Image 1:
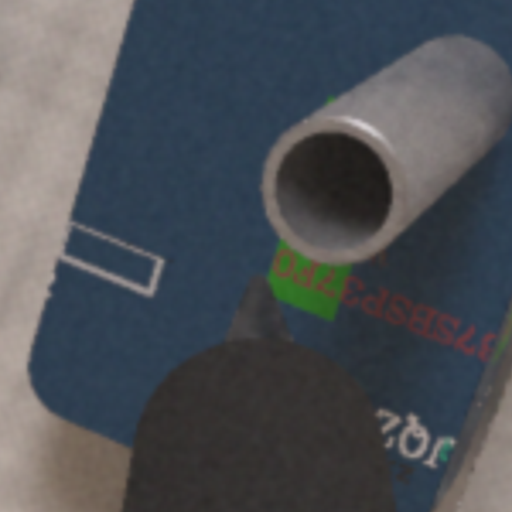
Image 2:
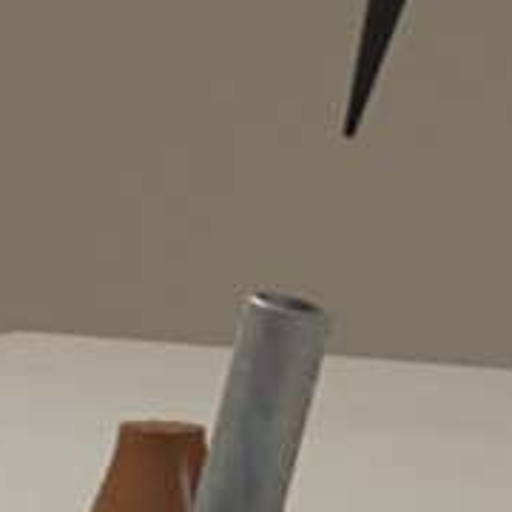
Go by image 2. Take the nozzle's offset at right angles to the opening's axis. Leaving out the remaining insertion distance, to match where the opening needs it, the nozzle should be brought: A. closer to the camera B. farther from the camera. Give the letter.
A

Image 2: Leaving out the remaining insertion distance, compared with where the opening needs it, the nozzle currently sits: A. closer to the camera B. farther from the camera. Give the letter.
B

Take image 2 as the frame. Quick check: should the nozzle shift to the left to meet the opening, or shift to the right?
It should shift to the left.

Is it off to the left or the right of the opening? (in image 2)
right

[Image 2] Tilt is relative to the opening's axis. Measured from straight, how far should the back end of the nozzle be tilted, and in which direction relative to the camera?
17°, toward the camera

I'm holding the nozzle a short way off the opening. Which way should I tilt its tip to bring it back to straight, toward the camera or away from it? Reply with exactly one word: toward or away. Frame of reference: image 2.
away

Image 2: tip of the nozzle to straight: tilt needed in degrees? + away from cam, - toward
+17°
